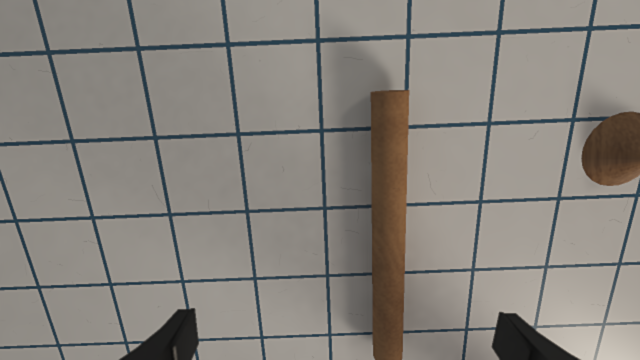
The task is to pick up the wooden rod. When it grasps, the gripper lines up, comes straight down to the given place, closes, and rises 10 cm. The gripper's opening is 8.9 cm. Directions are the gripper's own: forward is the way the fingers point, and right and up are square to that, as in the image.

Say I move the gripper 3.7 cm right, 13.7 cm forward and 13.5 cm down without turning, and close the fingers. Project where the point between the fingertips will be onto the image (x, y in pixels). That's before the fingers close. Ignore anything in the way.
(370, 342)

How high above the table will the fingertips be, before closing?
1.0 cm

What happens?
It's held firmly, and lifts cleanly.

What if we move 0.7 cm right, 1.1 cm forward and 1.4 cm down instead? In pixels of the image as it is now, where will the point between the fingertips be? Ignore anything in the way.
(362, 336)

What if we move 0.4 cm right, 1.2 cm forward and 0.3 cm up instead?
(356, 294)

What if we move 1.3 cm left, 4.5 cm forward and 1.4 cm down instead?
(308, 278)

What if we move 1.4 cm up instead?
(349, 287)
